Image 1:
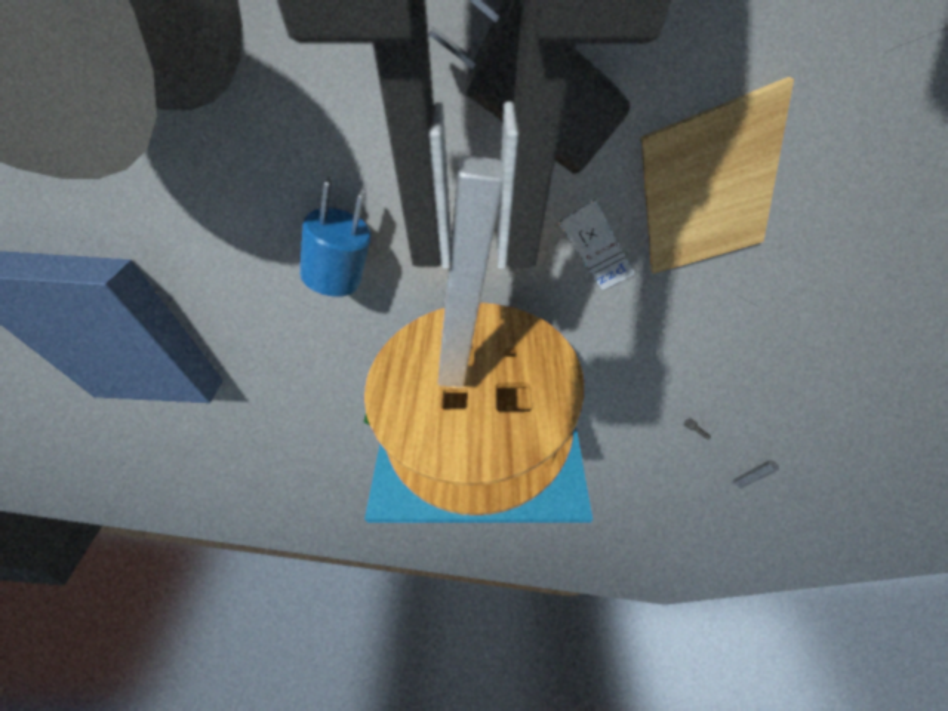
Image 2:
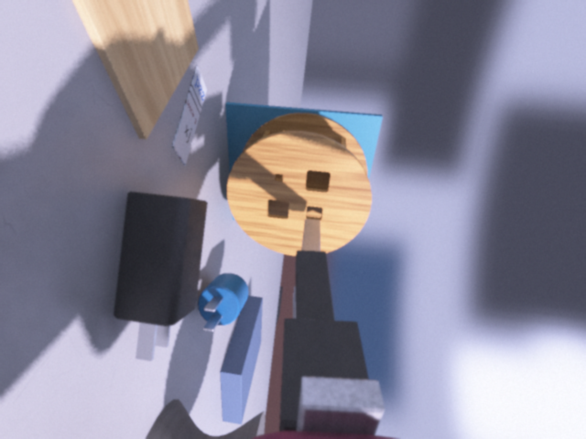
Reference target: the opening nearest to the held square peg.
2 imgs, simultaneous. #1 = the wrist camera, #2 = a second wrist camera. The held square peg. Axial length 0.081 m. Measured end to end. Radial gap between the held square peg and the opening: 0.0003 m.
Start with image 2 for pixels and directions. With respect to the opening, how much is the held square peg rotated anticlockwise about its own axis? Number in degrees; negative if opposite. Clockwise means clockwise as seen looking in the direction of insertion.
1
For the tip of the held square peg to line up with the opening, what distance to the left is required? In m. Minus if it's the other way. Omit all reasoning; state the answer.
0.000
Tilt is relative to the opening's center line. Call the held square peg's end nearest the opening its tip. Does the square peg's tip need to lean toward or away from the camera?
It needs to lean toward the camera.
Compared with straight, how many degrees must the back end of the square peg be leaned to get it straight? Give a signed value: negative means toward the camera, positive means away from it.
+11°
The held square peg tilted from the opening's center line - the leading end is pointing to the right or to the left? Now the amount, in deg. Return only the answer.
left, 1°
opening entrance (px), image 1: (454, 398)
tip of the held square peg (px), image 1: (451, 376)
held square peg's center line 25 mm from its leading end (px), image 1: (457, 333)
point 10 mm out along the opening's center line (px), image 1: (452, 384)
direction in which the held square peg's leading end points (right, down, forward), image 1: [-0.13, 0.63, 0.77]
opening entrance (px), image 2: (313, 213)
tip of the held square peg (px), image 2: (312, 226)
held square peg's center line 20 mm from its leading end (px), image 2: (311, 241)
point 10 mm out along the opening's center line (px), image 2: (313, 222)
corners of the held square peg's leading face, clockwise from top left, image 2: (304, 218), (320, 220), (319, 234), (303, 232)
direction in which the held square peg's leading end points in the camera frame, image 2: [0.11, -0.40, 0.91]
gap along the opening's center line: 0.015 m
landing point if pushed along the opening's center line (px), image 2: (313, 213)
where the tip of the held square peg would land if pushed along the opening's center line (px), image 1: (455, 397)
